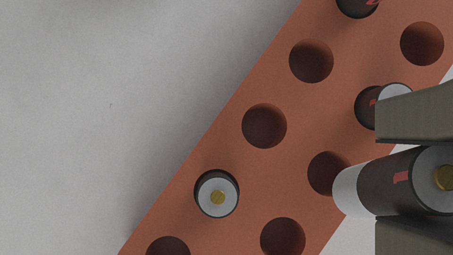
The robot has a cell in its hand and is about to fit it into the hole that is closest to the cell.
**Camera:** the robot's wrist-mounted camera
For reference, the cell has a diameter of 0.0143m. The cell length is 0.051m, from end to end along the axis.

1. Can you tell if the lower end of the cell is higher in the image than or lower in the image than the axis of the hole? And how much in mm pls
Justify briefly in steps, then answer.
Tip at (356, 191), hole at (330, 173)
Gap along the axis ≈ 53.3 mm
Pushed straight in, it lands at (318, 181)
Its miss has a component of 7.7 px toward the bottom of the picture
Scale that way ≈ 2.68 px/mm
Offset = 7.7 / 2.68 = 2.9 mm
So: Lower, 2.9 mm
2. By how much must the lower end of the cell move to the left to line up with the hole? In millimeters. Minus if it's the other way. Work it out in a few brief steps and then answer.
Tip at (356, 191), hole at (330, 173)
Gap along the axis ≈ 53.3 mm
Pushed straight in, it lands at (318, 181)
Its miss has a component of 11.9 px to the left
Scale that way ≈ 2.65 px/mm
Offset = 11.9 / 2.65 = 4.5 mm
So: -4.5
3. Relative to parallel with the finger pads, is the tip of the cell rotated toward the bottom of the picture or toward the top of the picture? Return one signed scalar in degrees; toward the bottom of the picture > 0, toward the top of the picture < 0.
+10
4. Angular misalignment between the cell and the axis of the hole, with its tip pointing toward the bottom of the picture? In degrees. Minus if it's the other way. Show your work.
Tip at (356, 191)
50 mm back along its center line: (445, 177)
If it were straight, that would be at (430, 211)
The difference has a component of 33.7 px toward the top of the picture
At about 5.38 px/mm, that's 33.7 / 5.38 = 6.3 mm
Its tail end leans asin(6.3 / 50) = 7° that way, so its tip points toward the bottom of the picture
So: +7
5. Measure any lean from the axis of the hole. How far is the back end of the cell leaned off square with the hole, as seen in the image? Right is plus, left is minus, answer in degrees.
4°
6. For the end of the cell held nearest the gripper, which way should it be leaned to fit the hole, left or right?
left
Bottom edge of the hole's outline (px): (330, 196)
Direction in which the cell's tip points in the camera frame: [-0.10, 0.17, 0.98]
